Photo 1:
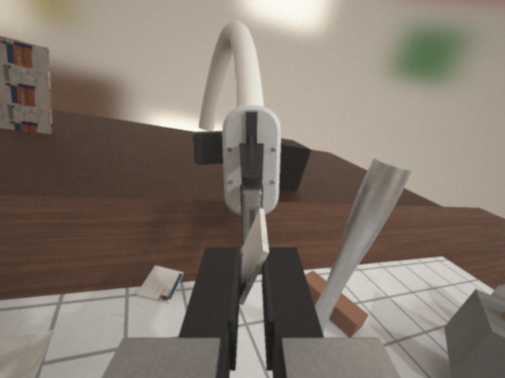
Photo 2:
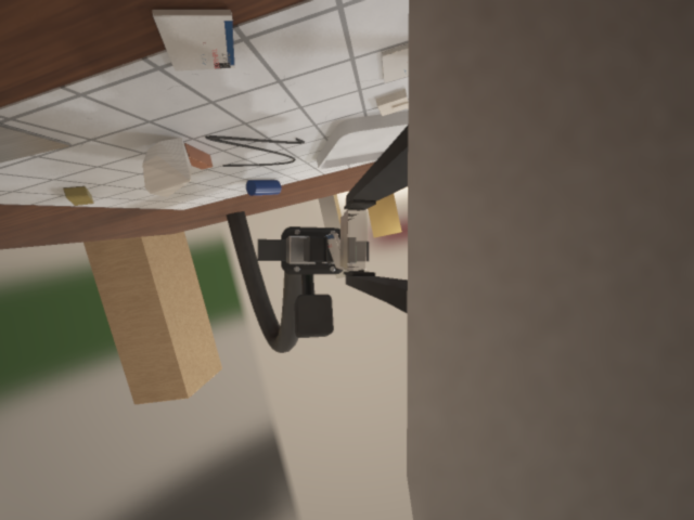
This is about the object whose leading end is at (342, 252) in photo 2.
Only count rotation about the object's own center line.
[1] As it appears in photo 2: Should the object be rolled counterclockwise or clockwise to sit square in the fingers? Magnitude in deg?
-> 21° clockwise
